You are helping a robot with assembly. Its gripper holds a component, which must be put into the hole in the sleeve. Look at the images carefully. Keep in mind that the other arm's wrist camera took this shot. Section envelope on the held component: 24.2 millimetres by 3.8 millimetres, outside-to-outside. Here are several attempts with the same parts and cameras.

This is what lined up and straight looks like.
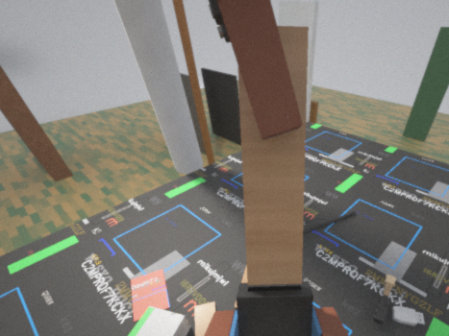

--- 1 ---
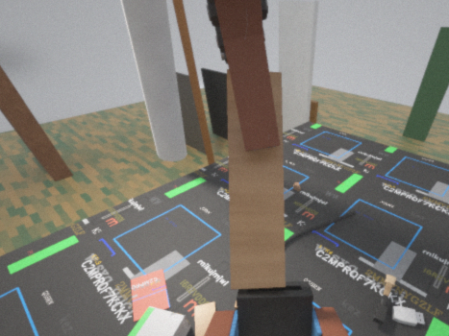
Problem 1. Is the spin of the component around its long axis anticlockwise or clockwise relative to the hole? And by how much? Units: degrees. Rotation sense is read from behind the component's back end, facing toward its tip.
anticlockwise, 3°
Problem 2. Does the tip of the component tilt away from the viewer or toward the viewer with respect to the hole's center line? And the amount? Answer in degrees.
toward, 16°
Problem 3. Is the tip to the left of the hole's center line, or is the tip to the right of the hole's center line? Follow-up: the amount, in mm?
left, 7.4 mm
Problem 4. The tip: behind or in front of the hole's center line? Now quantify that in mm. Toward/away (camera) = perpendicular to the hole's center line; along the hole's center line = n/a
in front, 0.6 mm
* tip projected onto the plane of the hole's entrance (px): [258, 289]

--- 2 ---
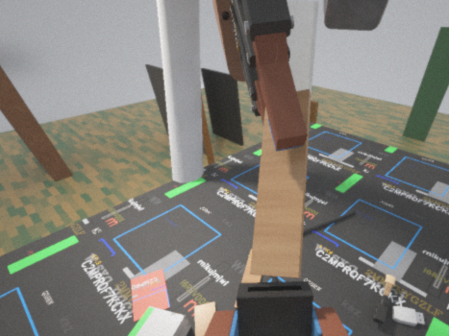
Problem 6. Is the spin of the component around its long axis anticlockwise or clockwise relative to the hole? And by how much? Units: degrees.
clockwise, 23°
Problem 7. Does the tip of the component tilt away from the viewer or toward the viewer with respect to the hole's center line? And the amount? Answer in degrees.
toward, 26°
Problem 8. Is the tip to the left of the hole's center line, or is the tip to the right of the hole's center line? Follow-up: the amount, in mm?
0.0 mm
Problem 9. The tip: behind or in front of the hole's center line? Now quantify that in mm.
behind, 4.7 mm
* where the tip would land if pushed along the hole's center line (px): [274, 283]

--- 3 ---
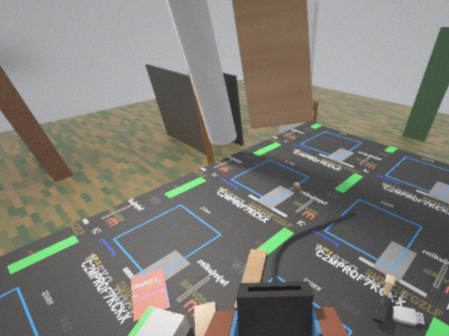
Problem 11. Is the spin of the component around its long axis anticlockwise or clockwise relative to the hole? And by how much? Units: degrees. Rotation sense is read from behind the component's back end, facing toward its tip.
clockwise, 12°
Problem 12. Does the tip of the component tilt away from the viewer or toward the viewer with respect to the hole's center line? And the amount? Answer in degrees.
away, 7°
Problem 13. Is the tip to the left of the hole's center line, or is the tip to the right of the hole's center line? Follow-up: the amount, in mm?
right, 3.4 mm
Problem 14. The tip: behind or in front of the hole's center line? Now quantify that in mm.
behind, 2.7 mm
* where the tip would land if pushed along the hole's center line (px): [282, 285]

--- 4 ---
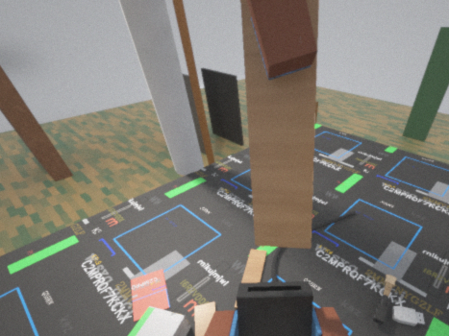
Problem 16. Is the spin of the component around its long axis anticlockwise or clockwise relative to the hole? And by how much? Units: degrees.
clockwise, 12°
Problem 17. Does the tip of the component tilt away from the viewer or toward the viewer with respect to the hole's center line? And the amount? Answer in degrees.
away, 5°
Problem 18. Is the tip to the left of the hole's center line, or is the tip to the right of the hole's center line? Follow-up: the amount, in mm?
right, 3.8 mm
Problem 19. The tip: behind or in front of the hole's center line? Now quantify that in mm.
behind, 0.8 mm
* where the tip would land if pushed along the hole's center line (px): [282, 287]

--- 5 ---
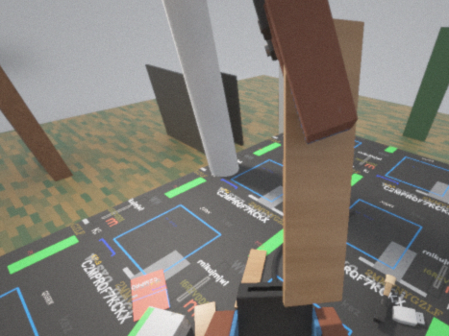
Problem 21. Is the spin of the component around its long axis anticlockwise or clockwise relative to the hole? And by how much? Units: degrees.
anticlockwise, 7°
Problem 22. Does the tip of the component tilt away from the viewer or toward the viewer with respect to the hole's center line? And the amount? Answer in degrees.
0°
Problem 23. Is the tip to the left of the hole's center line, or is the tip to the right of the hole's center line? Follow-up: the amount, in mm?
right, 16.5 mm
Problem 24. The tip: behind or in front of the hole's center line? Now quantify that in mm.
in front, 10.0 mm
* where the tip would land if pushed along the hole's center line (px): [312, 301]
